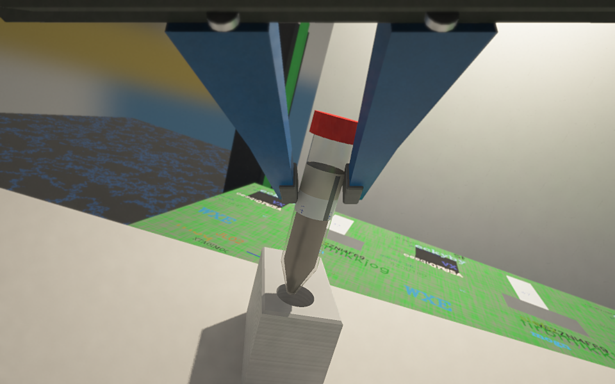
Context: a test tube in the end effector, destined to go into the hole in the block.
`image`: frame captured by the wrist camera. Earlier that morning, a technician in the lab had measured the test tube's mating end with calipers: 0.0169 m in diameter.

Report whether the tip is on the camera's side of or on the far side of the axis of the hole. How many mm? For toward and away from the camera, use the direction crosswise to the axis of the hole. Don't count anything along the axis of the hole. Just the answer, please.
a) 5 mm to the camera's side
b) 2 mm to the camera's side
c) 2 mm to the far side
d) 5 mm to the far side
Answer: b

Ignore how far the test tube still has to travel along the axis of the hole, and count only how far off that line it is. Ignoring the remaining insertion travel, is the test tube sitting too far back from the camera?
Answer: No.

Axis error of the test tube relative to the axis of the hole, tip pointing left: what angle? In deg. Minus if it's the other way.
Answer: 0.0
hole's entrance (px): (295, 294)
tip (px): (290, 292)
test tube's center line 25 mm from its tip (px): (304, 243)
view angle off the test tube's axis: 58.1 deg
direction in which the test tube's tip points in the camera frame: [-0.25, 0.93, 0.27]
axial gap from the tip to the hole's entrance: 2 mm
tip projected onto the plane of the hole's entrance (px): (290, 295)
